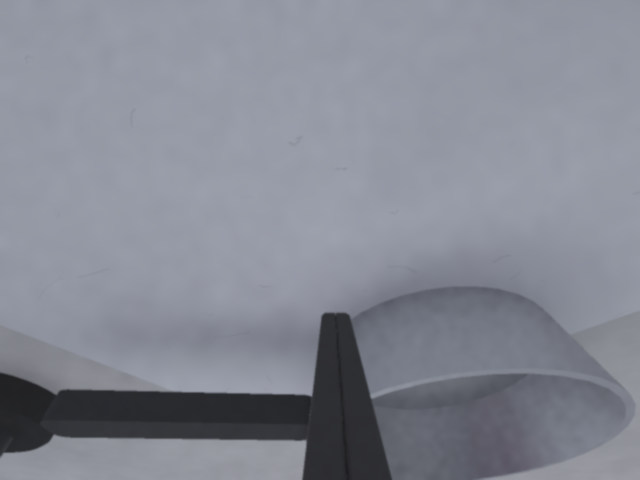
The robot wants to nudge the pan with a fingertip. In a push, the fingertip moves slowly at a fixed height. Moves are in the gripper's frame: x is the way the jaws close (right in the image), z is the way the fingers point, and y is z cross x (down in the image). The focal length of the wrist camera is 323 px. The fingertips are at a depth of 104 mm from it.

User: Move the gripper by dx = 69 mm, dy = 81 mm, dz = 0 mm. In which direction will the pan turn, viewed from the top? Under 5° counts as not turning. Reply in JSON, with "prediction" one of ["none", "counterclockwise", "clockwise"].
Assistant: {"prediction": "clockwise"}

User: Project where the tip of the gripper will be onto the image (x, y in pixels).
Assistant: (468, 419)

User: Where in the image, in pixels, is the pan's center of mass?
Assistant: (425, 384)

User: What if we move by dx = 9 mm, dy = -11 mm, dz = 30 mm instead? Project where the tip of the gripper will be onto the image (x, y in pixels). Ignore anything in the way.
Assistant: (356, 234)

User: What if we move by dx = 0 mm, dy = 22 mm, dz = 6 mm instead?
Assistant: (331, 342)

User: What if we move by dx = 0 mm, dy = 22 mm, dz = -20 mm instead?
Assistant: (334, 414)
